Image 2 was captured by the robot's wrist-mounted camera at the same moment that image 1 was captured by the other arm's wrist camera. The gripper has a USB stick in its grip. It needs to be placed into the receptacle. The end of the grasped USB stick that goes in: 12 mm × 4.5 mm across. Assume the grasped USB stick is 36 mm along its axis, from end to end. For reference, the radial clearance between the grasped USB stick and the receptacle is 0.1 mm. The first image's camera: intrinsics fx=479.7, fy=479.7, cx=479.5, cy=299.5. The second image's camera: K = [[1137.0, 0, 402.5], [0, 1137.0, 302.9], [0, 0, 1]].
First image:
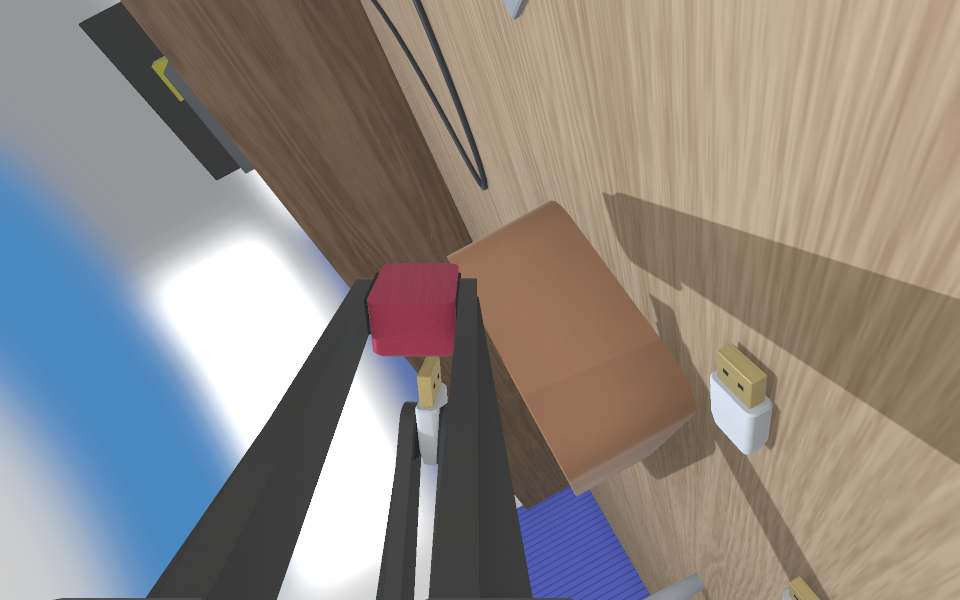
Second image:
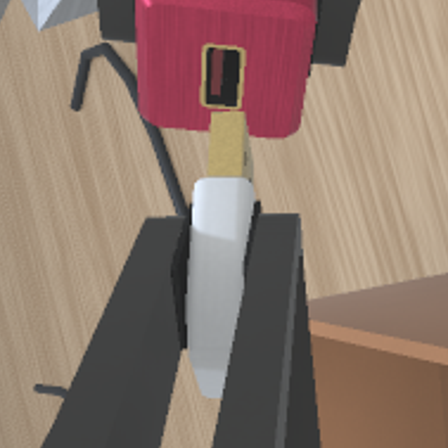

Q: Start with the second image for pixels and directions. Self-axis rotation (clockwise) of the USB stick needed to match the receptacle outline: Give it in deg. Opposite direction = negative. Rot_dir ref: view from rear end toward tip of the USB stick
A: 10
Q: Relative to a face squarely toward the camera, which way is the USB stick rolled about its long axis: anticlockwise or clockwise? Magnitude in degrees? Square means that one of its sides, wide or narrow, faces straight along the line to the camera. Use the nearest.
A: 9° anticlockwise
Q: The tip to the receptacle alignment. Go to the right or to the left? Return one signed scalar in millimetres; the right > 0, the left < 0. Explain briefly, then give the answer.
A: Tip at [233, 138], receptacle at [222, 78]
Gap along the axis ≈ 11.7 mm
Pushed straight in, it lands at [238, 74]
Its miss has a component of 15.8 px to the right
Scale that way ≈ 7.07 px/mm
Offset = 15.8 / 7.07 = 2.2 mm
So: -2.2
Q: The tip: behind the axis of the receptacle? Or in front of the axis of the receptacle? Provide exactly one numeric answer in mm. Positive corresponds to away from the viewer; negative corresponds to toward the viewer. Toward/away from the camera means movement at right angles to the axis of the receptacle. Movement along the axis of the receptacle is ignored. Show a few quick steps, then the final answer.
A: The second image: tip at [233, 138], receptacle at [222, 78]
The first image: tip at [428, 366], receptacle at [419, 333]
Let g be the gap along the axis, d the offset away from the second image's camera, and s the offset to the right in the second image
s ≈ 2.2 mm
In the second image it looks 8.0 mm out along the axis: 0.75 g + 0.66 d - 0.01 s = 8.0
In the first image it looks 10.8 mm out along the axis: 0.86 g - 0.5 d + 0.06 s = 10.8
Solving: g = 11.7 mm, d = -1.2 mm
So: -1.2
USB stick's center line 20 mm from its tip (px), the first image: [432, 414]
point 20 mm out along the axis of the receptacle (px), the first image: [423, 385]
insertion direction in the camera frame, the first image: [0.00, -0.89, -0.45]
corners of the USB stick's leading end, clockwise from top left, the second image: [210, 110], [244, 110], [254, 164], [222, 165]
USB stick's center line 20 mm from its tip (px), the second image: [227, 261]
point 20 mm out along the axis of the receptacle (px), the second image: [211, 190]
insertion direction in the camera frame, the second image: [-0.01, -0.86, 0.51]
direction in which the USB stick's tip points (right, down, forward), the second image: [-0.04, -0.86, 0.50]
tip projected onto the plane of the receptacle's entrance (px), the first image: [426, 335]
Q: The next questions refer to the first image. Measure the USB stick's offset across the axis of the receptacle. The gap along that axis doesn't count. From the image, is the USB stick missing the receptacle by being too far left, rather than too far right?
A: No
